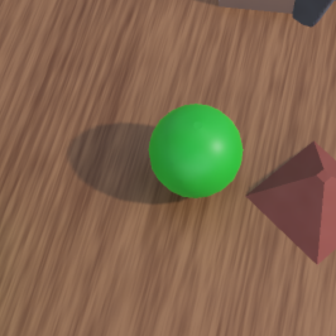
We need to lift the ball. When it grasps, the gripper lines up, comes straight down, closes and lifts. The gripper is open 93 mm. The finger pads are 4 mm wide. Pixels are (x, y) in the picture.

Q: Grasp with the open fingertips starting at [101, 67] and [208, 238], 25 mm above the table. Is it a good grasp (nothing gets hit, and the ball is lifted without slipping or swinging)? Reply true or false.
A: false
